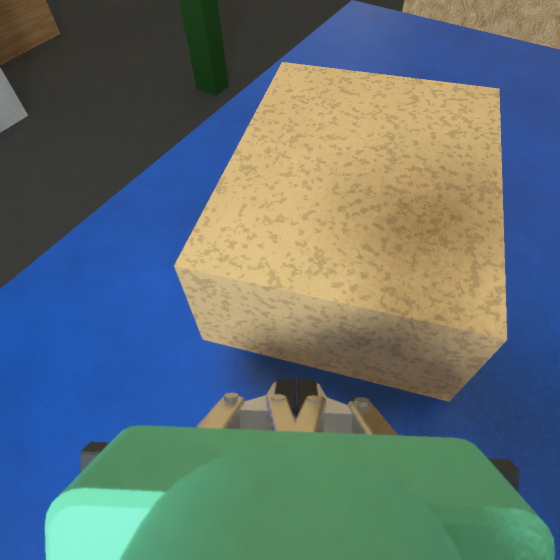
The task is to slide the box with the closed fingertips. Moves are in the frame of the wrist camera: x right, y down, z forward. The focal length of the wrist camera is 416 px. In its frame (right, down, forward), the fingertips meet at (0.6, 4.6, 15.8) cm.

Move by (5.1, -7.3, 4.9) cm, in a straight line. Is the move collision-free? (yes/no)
no

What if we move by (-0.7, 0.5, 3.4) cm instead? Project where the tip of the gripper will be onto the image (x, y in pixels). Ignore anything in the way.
(277, 389)

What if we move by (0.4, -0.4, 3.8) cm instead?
(301, 367)

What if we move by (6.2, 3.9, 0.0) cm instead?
(458, 504)

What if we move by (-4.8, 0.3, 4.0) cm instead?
(191, 382)

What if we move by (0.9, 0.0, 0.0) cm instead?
(318, 400)

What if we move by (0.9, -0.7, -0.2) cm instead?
(320, 382)
